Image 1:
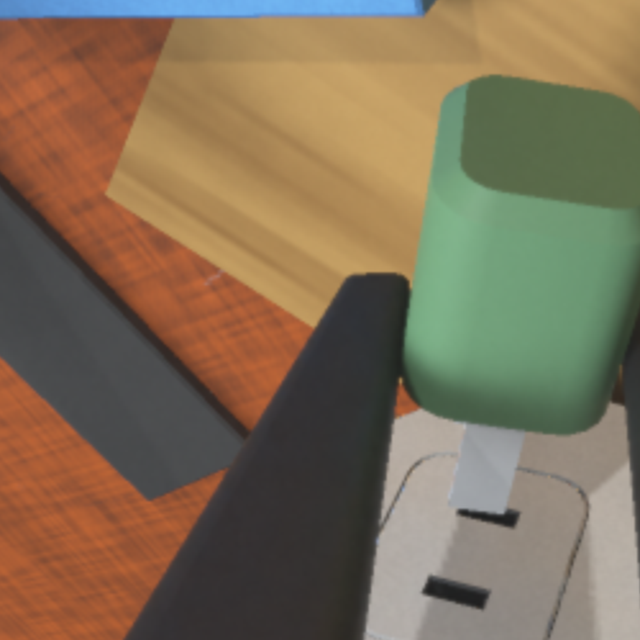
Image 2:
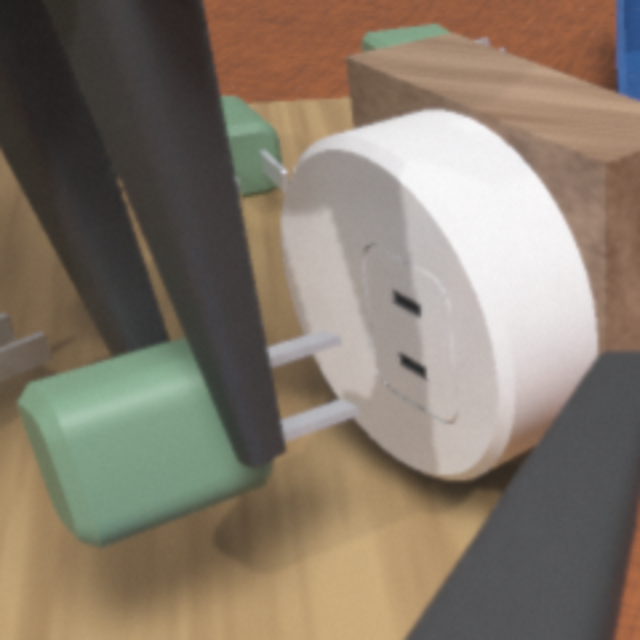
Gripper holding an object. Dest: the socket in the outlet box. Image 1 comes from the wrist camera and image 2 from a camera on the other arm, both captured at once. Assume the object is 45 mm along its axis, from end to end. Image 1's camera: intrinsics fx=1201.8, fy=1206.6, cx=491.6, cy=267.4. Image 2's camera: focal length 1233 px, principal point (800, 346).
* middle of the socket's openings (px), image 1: (472, 551)
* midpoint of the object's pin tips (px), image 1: (478, 464)
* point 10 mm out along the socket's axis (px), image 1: (472, 495)
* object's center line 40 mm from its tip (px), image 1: (543, 185)
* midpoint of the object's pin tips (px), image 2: (343, 371)
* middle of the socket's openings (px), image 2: (410, 335)
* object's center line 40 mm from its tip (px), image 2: (88, 457)
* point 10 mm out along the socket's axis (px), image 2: (361, 356)
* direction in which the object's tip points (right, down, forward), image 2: [0.73, -0.31, 0.60]
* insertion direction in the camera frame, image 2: [0.61, -0.36, 0.70]
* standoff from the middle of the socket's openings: 13 mm
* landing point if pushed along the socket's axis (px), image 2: (410, 343)
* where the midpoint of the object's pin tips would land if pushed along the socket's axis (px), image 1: (478, 541)

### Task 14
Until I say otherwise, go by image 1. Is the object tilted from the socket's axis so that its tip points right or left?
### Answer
left

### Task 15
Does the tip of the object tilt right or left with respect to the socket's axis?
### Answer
left

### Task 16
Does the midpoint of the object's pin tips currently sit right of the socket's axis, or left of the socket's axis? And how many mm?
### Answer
right, 1 mm

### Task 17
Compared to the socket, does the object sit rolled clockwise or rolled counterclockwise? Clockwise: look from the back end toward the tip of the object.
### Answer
counterclockwise

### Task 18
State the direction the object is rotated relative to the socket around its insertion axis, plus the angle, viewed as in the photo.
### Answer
counterclockwise, 16°

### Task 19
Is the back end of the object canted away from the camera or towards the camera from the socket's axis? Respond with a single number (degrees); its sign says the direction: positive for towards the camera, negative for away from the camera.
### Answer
2

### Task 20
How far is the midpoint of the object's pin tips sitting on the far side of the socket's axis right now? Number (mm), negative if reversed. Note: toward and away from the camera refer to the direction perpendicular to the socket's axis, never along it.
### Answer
2

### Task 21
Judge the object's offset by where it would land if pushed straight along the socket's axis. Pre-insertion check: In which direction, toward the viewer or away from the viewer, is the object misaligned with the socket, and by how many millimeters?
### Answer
Away from the viewer, 2 mm
